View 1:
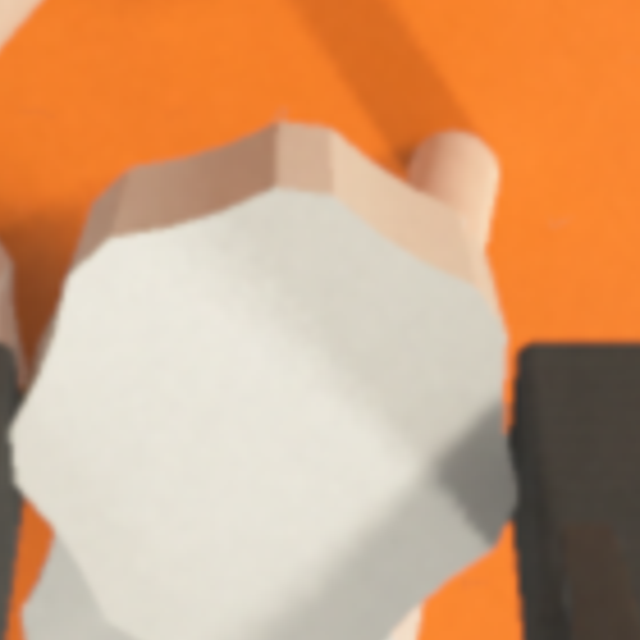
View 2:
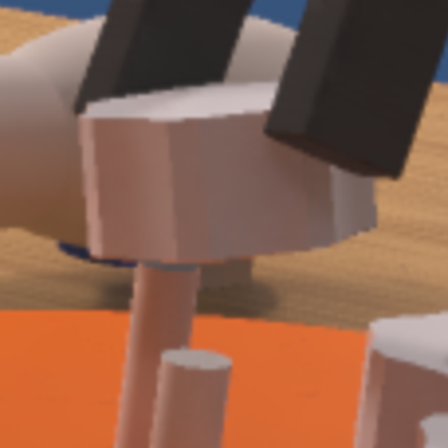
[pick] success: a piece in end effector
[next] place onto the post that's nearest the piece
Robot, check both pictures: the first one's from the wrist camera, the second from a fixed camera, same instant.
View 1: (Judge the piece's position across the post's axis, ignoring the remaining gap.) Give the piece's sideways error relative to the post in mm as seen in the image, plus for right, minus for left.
-10 mm

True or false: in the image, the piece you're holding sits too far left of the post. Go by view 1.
True

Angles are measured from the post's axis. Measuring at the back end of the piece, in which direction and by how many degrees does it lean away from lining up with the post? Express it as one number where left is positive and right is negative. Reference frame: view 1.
-7°

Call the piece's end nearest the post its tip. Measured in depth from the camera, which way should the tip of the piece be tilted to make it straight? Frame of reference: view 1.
Toward the camera

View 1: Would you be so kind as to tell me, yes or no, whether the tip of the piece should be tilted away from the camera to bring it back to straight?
No

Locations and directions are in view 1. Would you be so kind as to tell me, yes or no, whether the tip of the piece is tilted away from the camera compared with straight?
Yes

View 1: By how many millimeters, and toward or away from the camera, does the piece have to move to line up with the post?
4 mm toward the camera.

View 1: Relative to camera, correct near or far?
Near
